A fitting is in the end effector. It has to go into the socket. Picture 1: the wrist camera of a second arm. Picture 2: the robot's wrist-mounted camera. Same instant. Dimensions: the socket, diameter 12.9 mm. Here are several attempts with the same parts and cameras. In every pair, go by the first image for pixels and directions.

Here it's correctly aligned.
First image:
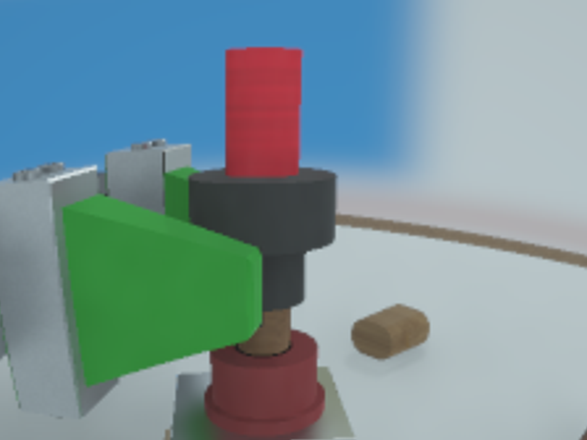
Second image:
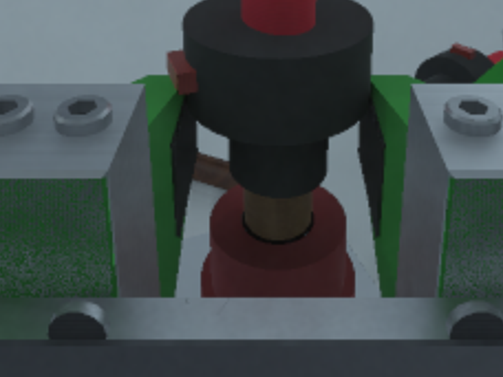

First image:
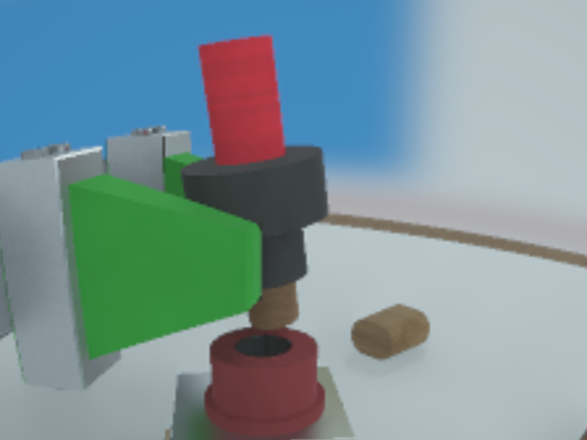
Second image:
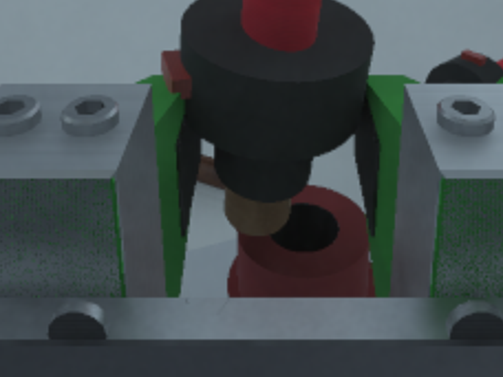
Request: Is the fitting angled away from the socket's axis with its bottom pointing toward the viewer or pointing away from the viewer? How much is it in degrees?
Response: 4° away
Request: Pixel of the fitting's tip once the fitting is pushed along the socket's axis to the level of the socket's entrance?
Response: (274, 331)

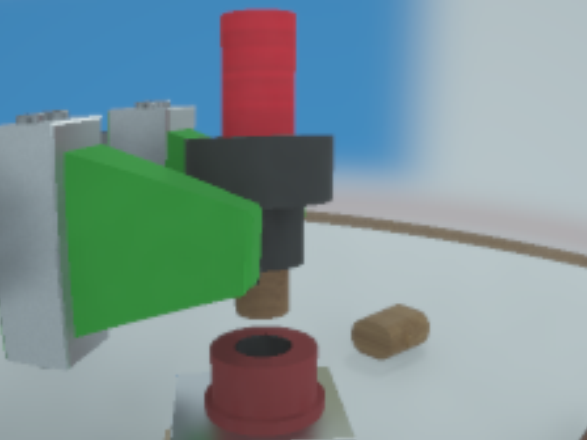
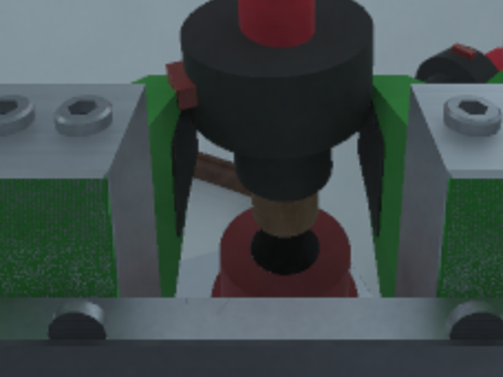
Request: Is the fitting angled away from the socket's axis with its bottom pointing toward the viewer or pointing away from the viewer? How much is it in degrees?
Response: 3° toward
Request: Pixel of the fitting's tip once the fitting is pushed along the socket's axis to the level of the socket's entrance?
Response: (263, 345)
